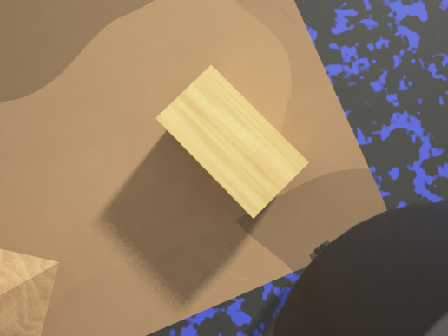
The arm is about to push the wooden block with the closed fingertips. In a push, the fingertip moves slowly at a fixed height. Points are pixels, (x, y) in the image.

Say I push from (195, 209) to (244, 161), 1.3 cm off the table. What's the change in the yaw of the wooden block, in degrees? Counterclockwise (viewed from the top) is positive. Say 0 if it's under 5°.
26
